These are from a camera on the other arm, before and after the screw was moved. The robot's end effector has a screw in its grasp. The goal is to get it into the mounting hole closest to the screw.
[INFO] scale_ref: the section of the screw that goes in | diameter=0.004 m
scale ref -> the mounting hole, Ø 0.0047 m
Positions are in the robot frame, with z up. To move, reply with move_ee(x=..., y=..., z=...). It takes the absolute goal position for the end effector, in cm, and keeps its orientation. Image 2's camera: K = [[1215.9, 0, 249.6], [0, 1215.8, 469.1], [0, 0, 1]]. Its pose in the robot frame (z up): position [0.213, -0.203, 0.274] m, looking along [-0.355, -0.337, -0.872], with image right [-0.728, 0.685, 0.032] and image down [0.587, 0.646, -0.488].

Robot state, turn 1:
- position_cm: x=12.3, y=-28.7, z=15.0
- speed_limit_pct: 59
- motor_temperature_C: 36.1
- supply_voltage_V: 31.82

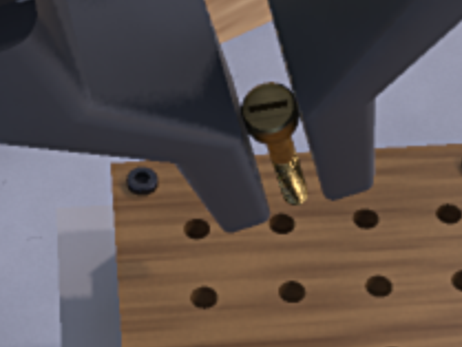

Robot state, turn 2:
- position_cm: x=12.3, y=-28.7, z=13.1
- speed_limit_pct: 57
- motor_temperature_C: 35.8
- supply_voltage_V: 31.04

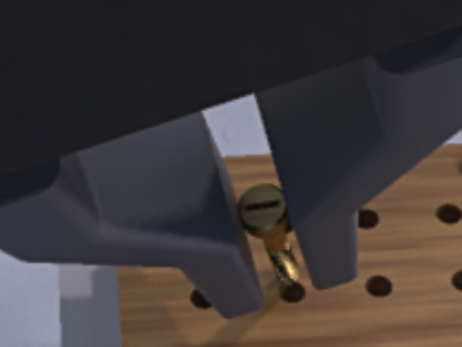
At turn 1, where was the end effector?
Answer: x=12.3, y=-28.7, z=15.0

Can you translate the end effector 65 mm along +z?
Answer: move_ee(x=12.3, y=-28.7, z=19.6)
